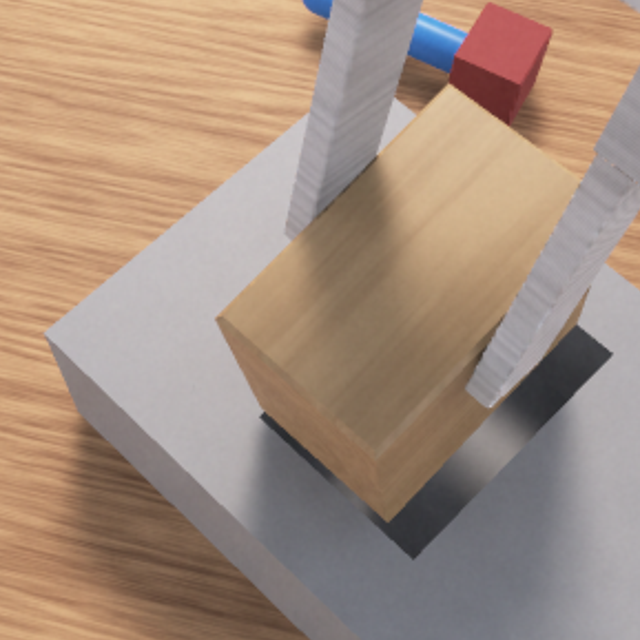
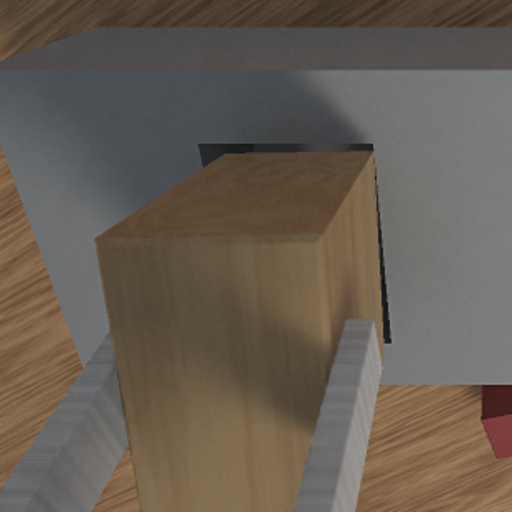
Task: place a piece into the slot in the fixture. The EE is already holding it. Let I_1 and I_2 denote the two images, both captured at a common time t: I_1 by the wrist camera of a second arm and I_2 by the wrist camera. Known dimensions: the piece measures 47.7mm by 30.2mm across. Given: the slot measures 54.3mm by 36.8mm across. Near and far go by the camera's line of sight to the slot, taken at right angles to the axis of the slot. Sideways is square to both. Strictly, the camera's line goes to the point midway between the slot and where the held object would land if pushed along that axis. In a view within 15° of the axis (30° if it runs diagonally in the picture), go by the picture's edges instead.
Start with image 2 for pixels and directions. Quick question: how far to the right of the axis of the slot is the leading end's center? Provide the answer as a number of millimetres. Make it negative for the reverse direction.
+2.0
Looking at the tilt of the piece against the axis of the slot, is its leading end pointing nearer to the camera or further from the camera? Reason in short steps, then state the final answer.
If it were straight, the piece would be seen about 40° from end-on
It's seen about 30° from end-on
Its rear end leans 40 - 30 = 10° nearer to the camera, so its leading end points further from the camera
Answer: further
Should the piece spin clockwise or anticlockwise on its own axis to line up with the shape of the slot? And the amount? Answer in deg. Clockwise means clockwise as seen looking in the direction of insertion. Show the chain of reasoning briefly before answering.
Across its leading end, its midline runs from (242, 258) to (375, 255)
Matched to the slot, that would run from (242, 258) to (375, 255)
So it's rolled about 0°
Answer: 0 degrees
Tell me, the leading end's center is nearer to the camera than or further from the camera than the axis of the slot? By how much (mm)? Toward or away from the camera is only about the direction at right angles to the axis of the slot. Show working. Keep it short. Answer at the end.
Image 2: leading end at (309, 257), slot at (302, 251)
Image 1: leading end at (417, 367), slot at (438, 385)
Let g be the gap along the axis, d the offset away from image 2's camera, and s the offset to the right in image 2
s ≈ 2.0 mm
In image 2 it looks 0.5 mm out along the axis: 0.64 g + 0.77 d - 0.01 s = 0.5
In image 1 it looks -4.5 mm across the axis (right is positive): 0.79 d - 0.61 s = -4.5
Solving: g = 5.8 mm, d = -4.2 mm
Answer: nearer, 4.2 mm
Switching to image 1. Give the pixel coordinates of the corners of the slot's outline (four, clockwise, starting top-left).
(258, 417), (460, 230), (613, 354), (413, 560)
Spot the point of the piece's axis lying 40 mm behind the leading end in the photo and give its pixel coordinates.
(413, 268)
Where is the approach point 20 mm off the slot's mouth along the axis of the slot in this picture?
(458, 334)
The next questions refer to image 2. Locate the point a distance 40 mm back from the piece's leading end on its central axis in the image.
(233, 382)
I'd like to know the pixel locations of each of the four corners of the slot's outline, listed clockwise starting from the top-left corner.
(197, 143), (373, 143), (391, 343), (242, 343)
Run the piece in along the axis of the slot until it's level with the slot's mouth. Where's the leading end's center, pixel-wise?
(317, 241)
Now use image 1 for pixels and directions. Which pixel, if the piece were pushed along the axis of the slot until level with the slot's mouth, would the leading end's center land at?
(413, 380)
